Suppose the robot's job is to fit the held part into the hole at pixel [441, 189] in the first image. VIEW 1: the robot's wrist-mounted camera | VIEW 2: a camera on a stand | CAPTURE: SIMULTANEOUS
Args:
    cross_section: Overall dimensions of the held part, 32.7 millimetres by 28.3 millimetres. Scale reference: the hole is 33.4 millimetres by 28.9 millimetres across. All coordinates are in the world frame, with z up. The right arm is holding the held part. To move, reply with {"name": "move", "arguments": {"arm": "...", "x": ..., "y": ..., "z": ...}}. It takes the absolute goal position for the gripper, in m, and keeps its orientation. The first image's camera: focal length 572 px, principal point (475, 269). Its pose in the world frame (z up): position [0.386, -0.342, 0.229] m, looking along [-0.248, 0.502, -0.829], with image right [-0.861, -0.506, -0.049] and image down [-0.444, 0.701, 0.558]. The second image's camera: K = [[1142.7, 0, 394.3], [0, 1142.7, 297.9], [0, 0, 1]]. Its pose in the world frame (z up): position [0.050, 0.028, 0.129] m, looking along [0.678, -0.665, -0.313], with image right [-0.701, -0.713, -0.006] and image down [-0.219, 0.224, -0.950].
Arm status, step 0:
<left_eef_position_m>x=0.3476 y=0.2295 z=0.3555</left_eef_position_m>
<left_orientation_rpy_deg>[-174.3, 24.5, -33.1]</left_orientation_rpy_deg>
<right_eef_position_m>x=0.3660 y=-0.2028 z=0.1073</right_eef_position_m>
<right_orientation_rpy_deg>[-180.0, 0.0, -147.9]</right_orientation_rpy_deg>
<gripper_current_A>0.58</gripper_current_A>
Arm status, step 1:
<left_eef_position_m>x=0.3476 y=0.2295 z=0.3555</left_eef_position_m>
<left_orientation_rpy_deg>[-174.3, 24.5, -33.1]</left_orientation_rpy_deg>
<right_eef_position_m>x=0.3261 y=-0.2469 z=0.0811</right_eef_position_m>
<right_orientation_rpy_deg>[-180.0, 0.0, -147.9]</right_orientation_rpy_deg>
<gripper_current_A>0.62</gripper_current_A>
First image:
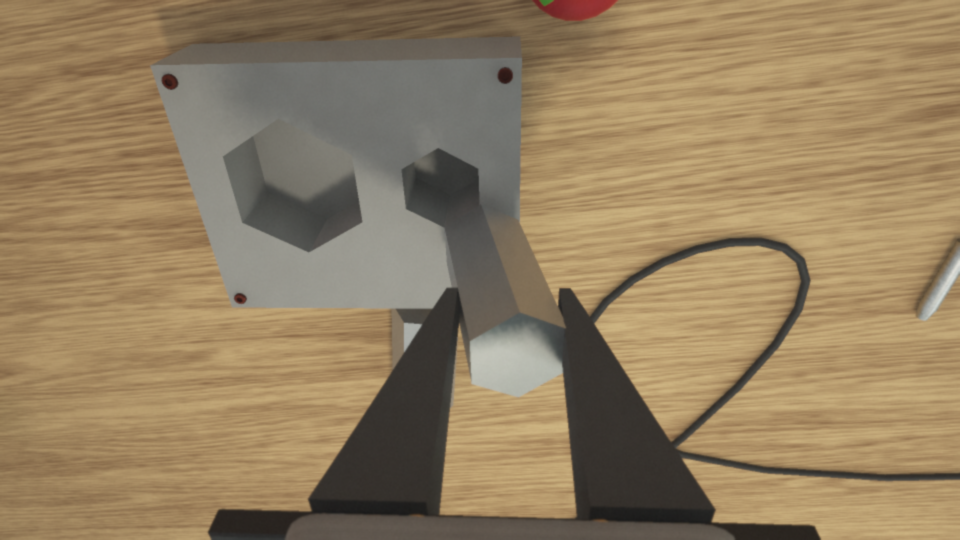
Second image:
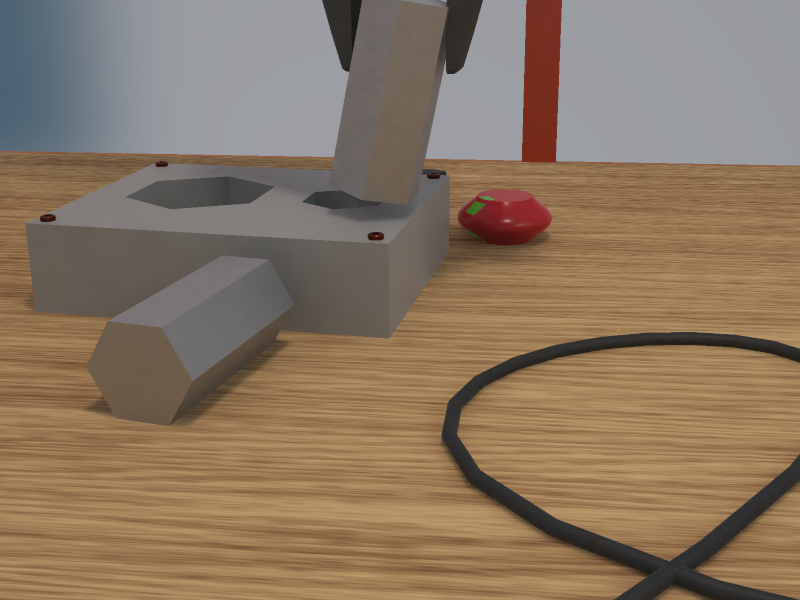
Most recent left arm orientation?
[-174.3, 24.5, -33.1]

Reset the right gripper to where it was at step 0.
{"name": "move", "arguments": {"arm": "right", "x": 0.3660, "y": -0.2028, "z": 0.1073}}

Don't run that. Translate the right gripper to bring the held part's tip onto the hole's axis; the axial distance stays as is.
{"name": "move", "arguments": {"arm": "right", "x": 0.3490, "y": -0.2543, "z": 0.0811}}
